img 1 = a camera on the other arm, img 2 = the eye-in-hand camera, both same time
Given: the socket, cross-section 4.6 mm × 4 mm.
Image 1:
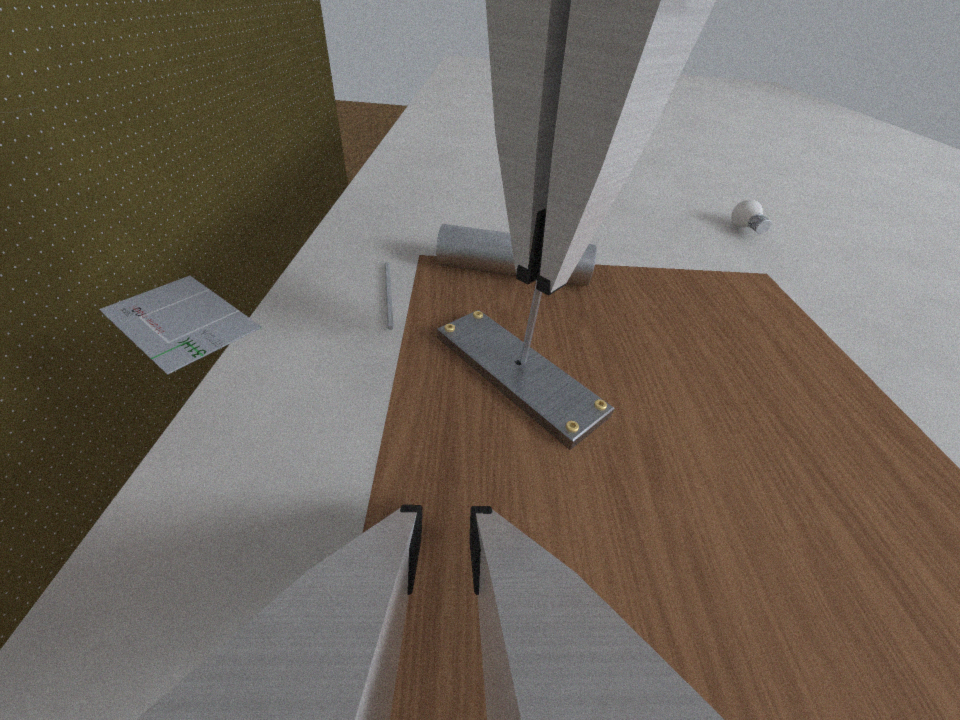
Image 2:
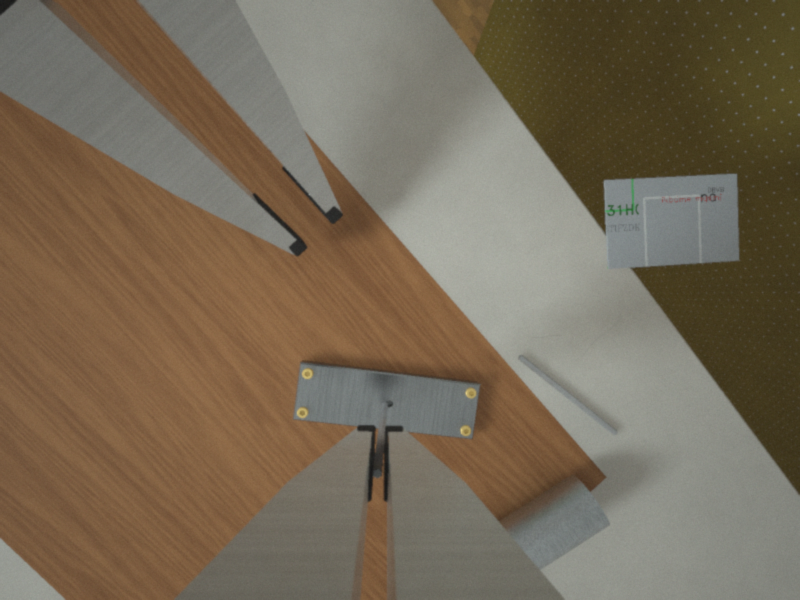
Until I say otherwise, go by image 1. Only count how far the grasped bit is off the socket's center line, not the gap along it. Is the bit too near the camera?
Yes
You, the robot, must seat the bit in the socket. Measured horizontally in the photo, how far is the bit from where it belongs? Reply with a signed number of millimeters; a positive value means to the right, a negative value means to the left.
+2.3 mm
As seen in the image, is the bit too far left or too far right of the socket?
Too far right
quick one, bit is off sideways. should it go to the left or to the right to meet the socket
to the left
